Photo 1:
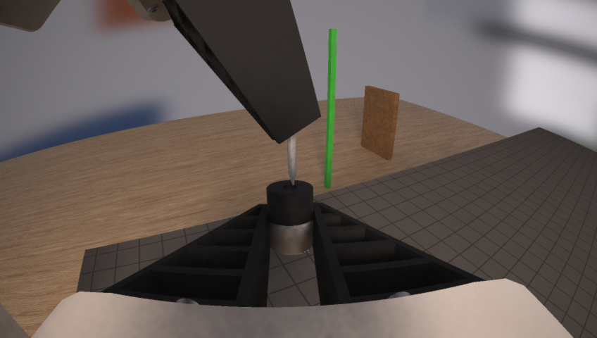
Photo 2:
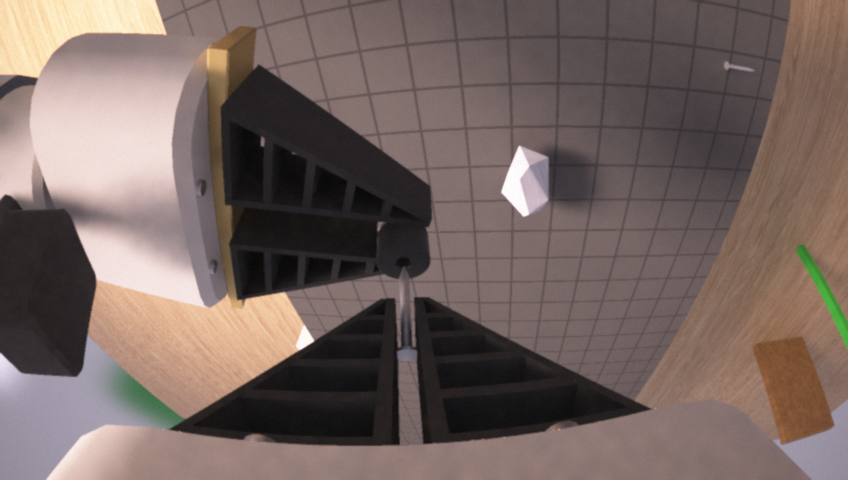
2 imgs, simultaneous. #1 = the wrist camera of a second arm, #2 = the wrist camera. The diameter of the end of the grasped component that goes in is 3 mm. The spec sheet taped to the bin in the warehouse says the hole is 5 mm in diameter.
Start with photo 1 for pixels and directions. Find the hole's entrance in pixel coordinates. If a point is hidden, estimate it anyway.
x=289, y=186
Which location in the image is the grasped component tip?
x=293, y=185
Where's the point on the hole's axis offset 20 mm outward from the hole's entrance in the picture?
x=288, y=130
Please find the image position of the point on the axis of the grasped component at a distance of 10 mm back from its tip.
x=292, y=157
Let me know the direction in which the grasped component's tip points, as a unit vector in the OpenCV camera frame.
[0.03, 0.97, 0.26]
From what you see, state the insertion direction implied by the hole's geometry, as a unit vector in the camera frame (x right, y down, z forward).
[0.02, 0.97, 0.25]
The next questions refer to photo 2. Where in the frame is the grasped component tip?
x=404, y=266
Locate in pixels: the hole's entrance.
x=403, y=263
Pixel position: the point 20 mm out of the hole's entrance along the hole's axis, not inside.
x=405, y=317
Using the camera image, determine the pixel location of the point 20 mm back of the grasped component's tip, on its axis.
x=405, y=320
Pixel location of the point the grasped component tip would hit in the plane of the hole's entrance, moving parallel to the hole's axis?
x=404, y=265
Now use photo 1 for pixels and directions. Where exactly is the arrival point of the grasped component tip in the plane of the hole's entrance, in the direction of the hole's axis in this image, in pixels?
x=293, y=186
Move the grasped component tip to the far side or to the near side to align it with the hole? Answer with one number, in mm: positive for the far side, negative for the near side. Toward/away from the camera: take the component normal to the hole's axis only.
0
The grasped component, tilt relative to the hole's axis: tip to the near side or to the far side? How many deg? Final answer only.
0°
